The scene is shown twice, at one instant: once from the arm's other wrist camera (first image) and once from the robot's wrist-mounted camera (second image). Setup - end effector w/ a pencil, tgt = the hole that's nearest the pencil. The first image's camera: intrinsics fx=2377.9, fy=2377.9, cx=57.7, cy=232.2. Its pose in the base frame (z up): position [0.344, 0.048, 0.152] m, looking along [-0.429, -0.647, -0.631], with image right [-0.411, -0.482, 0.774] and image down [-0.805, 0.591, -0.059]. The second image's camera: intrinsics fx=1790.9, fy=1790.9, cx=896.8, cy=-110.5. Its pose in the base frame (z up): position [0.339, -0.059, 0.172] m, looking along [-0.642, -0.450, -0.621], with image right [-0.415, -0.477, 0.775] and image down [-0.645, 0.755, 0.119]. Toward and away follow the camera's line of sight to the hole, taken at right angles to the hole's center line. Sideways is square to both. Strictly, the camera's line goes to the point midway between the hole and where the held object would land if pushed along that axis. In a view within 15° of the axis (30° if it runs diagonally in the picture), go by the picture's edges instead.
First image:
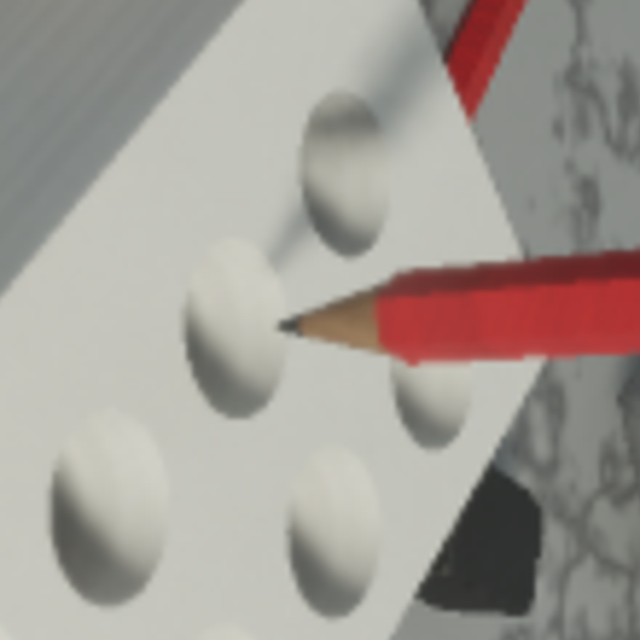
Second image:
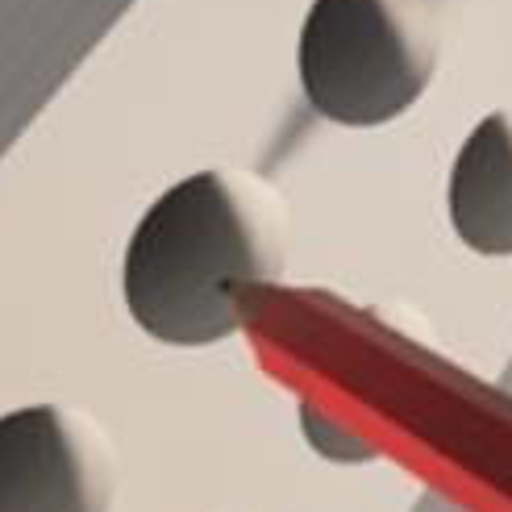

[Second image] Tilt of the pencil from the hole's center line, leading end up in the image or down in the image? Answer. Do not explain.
up

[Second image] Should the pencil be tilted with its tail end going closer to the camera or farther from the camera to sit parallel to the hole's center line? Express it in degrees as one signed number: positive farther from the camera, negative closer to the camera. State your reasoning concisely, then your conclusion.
If it were straight, the pencil would be seen about 36° from end-on
It's seen about 30° from end-on
Its tail end leans 36 - 30 = 6° closer to the camera, so its leading end points farther from the camera
=> +6

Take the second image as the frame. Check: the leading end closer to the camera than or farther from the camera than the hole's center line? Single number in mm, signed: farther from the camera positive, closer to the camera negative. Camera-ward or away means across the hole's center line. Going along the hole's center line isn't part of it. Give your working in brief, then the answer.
The second image: leading end at (221, 283), hole at (209, 257)
The first image: leading end at (278, 326), hole at (237, 329)
Let g be the gap along the axis, d the offset away from the second image's camera, and s the offset downward in the second image
s ≈ 1.4 mm
In the second image it looks 1.8 mm out along the axis: 0.57 g + 0.82 d - 0.01 s = 1.8
In the first image it looks 3.2 mm out along the axis: 0.82 g + 0.42 d - 0.39 s = 3.2
Solving: g = 5.3 mm, d = -1.5 mm
=> -1.5

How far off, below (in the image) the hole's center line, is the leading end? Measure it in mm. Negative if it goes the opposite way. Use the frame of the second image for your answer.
+1.4
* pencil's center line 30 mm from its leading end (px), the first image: (617, 302)
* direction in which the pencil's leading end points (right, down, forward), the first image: [-0.70, 0.08, 0.71]
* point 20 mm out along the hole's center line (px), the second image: (357, 325)
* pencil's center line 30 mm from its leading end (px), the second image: (422, 410)
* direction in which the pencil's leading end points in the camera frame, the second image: [-0.70, -0.12, 0.70]
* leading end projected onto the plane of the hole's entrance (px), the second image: (184, 266)
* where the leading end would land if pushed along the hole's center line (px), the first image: (221, 329)

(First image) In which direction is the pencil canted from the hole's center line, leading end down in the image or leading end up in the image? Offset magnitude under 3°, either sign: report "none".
none
